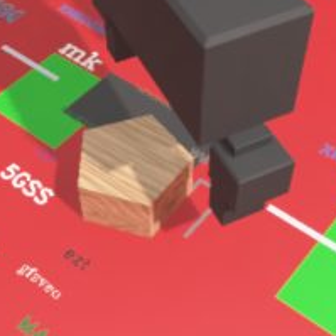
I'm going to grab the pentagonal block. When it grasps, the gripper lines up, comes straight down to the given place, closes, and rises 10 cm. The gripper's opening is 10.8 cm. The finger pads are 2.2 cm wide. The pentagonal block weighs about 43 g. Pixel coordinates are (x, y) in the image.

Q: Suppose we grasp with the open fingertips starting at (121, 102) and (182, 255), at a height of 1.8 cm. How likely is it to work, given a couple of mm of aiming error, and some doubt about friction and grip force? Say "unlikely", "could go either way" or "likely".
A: likely
